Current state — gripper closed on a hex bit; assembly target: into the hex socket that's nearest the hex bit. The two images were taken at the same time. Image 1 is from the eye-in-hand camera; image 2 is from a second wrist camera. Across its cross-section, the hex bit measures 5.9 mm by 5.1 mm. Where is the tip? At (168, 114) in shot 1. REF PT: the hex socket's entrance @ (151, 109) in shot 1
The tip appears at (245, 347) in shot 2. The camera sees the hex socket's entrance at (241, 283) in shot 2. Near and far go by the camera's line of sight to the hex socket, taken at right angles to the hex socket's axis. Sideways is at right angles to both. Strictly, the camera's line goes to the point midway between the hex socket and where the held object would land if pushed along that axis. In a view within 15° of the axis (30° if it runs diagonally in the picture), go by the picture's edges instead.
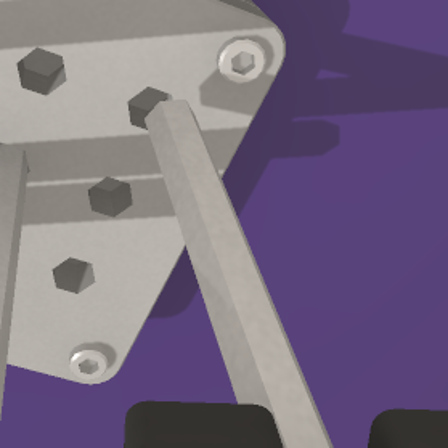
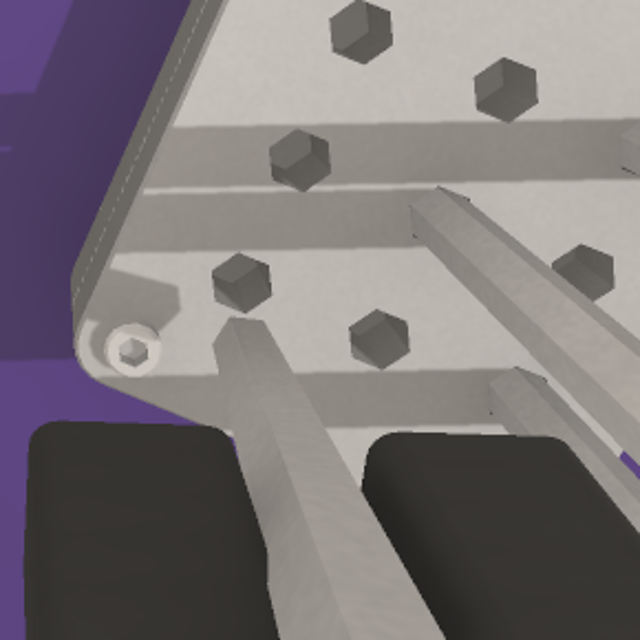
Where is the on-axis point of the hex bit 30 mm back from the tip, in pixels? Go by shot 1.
(268, 380)

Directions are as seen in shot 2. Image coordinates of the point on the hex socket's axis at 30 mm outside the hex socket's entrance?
(343, 506)

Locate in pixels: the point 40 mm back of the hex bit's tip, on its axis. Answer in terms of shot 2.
(317, 526)

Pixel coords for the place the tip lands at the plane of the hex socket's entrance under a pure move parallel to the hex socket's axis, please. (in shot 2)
(229, 308)

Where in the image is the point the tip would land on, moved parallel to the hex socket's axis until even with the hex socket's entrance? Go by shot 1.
(160, 90)

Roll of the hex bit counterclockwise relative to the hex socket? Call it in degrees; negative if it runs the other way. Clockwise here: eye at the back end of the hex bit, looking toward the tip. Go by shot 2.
+20.0

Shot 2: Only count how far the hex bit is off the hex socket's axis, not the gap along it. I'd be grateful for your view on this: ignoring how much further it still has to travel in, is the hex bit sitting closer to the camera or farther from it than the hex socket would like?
farther

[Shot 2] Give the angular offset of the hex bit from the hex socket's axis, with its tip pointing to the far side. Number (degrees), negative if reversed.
+20.3

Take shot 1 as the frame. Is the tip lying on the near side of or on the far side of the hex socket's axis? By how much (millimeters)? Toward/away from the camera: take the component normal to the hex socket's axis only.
near side, 2.2 mm

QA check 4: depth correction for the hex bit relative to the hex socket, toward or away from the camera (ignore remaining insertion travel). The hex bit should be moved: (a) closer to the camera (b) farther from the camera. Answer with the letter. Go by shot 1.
b

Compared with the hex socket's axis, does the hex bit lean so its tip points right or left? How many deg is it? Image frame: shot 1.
left, 1.8°

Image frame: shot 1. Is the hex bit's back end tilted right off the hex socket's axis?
yes
